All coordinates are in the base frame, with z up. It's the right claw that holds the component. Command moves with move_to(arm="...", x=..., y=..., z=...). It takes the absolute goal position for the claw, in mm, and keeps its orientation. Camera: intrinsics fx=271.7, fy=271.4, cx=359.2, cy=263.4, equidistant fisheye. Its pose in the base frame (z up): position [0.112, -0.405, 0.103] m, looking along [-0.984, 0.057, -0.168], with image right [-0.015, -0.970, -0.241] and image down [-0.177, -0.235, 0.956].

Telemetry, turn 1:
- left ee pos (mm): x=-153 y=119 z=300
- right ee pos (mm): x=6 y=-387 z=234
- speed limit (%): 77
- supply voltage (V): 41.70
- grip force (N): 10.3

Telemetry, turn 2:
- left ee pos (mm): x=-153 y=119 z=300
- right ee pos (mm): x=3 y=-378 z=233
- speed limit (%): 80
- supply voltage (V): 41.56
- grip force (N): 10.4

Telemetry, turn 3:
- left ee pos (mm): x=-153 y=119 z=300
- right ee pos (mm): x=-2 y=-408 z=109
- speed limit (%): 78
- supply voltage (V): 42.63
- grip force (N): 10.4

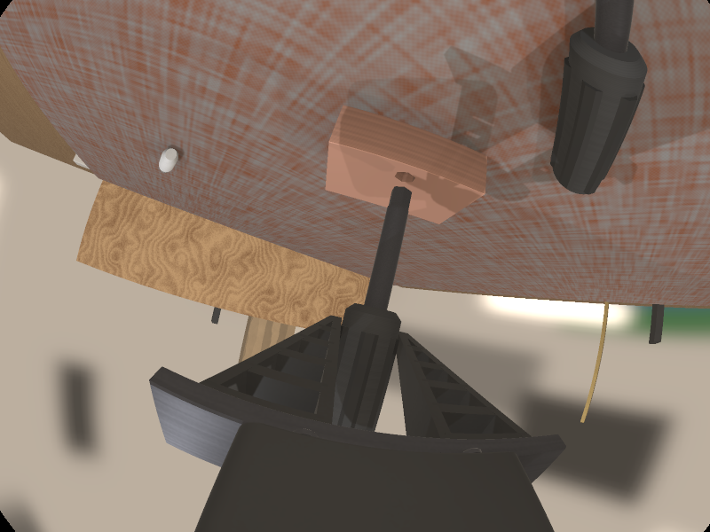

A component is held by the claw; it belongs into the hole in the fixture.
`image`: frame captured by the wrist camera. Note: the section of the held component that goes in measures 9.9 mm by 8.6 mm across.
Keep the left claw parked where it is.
move_to(arm="left", x=-153, y=119, z=300)
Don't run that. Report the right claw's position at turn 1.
x=6 y=-387 z=234
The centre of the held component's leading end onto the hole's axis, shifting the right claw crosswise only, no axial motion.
move_to(arm="right", x=-2, y=-408, z=109)
